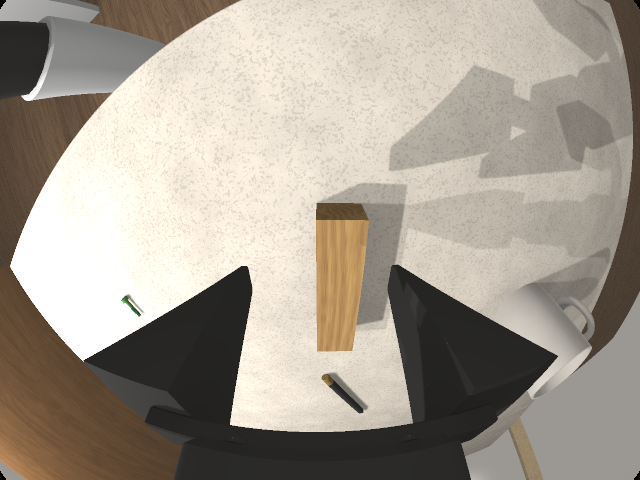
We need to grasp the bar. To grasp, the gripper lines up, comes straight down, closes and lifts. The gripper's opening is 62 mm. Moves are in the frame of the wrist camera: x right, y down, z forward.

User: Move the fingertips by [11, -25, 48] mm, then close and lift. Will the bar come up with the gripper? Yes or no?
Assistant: Yes

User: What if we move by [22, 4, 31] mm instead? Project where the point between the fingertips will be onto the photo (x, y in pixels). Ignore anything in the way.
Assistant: [359, 276]

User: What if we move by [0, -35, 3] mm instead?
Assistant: [319, 199]
